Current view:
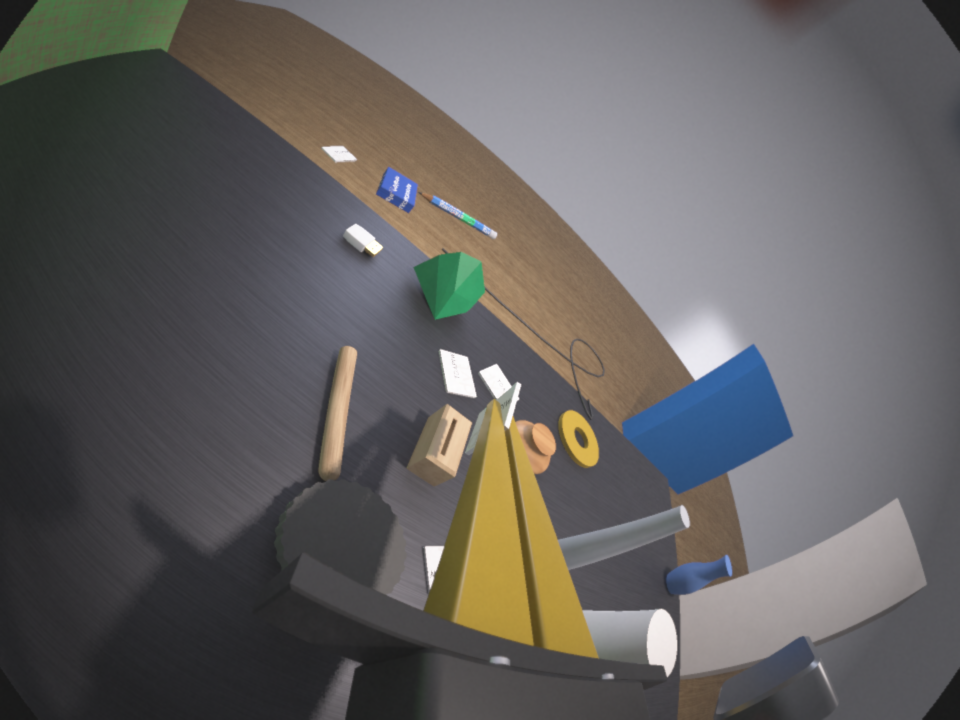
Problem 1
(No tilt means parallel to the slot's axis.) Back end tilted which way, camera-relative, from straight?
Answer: Toward the camera.
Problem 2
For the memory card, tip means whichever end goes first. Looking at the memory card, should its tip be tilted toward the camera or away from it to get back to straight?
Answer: toward
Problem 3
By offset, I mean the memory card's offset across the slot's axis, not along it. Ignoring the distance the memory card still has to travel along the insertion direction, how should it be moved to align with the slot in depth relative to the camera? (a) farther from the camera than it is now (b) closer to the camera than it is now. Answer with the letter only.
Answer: a
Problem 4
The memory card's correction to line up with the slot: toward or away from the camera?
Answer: Away
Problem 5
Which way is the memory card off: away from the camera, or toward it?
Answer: toward
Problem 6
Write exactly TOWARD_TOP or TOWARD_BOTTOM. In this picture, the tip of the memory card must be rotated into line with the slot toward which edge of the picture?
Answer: TOWARD_TOP
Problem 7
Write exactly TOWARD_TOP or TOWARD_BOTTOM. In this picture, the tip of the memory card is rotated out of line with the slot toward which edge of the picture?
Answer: TOWARD_BOTTOM
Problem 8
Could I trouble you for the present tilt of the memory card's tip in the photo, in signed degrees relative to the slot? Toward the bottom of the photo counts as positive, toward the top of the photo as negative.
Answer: +4°
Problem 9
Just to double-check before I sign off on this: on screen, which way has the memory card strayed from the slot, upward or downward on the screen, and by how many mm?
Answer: Downward, 5 mm
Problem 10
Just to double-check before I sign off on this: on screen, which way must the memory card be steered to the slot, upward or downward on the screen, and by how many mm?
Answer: Upward, 5 mm
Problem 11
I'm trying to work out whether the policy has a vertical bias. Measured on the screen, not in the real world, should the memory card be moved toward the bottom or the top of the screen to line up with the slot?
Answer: Top
